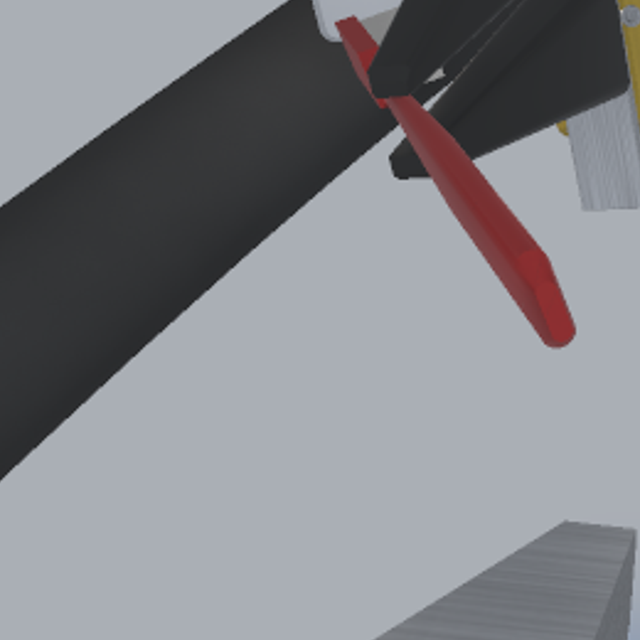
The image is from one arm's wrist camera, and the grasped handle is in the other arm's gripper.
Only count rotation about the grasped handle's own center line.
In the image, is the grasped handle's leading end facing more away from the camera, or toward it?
toward
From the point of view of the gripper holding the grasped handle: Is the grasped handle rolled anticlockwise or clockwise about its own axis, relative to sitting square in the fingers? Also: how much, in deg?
clockwise, 9°
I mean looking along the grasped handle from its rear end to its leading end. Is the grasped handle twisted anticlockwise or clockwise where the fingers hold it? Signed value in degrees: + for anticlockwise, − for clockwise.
-9
